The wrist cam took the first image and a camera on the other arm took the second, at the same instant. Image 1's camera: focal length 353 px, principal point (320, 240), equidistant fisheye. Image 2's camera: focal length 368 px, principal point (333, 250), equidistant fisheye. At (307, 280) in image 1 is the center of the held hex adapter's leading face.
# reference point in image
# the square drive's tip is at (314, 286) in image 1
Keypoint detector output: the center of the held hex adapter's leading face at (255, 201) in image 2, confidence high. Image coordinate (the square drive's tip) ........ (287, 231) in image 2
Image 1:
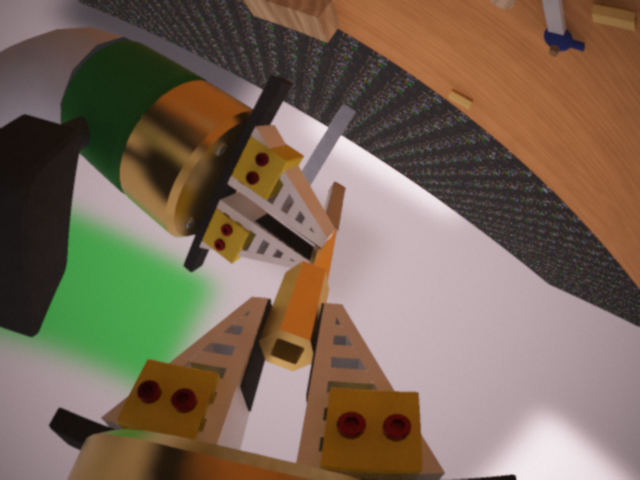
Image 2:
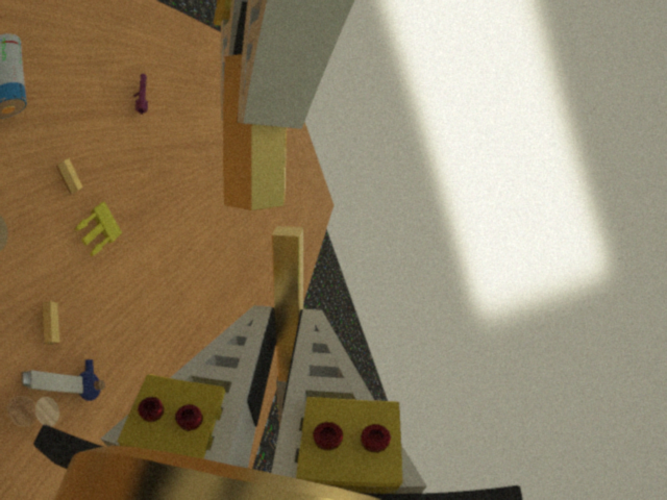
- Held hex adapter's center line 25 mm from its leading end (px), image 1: (291, 337)
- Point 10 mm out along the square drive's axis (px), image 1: (310, 305)
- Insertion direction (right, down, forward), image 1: [0.12, -0.45, 0.88]
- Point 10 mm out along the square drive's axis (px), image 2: (287, 187)
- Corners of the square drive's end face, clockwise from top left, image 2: (277, 226), (303, 227), (299, 236), (271, 234)
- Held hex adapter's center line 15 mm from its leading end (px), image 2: (256, 130)
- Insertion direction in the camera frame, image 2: [-0.03, 0.93, 0.37]
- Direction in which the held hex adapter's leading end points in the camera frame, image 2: [-0.05, 0.93, 0.37]
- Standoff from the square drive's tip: 7.7 mm
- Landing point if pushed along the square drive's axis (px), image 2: (256, 236)
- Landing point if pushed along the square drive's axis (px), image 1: (311, 266)
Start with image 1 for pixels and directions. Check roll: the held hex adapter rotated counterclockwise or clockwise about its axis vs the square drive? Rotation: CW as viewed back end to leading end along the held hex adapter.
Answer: Counterclockwise
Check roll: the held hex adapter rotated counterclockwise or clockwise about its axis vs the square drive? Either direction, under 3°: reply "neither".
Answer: Counterclockwise
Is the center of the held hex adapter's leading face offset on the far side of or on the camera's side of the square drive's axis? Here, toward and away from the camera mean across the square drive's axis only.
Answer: Camera's side
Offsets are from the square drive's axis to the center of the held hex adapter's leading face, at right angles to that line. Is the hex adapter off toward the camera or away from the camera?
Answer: toward the camera
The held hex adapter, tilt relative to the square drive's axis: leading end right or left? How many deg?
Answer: Right, 1°
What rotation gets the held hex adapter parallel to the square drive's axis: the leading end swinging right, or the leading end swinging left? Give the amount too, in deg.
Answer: Left, 1°
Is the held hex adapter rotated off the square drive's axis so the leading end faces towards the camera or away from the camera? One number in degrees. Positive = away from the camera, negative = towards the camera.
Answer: -1
